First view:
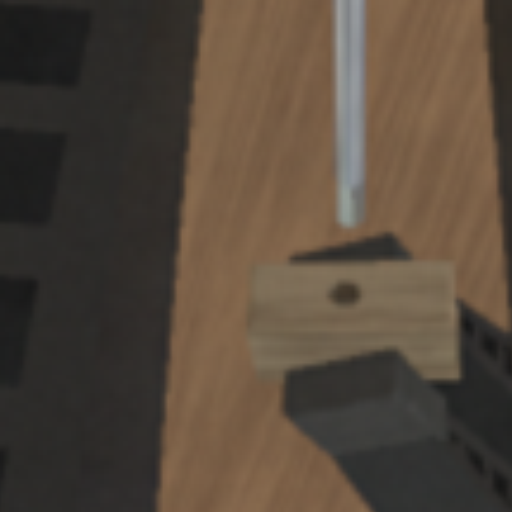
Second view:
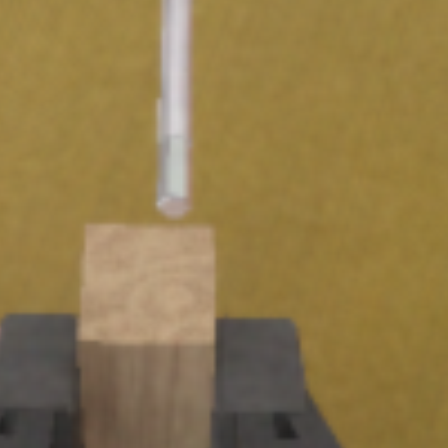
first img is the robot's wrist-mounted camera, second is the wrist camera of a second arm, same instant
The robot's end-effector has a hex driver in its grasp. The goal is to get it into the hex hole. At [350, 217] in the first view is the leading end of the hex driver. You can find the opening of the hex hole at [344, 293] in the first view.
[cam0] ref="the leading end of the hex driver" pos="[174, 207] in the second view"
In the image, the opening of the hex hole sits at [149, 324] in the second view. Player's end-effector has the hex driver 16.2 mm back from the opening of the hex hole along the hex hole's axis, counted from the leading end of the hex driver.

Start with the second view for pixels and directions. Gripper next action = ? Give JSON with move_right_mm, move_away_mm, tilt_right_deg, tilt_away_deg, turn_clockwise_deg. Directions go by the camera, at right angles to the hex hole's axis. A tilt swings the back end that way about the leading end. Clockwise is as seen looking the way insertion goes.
{"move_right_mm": -2.6, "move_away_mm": 1.9, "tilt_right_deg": 0, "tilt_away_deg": 3, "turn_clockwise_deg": -22}
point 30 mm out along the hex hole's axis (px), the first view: [329, 173]
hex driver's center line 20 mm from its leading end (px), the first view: [349, 129]
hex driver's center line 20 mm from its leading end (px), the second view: [176, 90]
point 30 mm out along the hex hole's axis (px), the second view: [154, 140]
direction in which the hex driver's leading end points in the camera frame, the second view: [0.03, 0.79, -0.62]
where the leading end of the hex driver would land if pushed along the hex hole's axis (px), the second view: [173, 313]
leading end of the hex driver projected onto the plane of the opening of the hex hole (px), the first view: [357, 279]
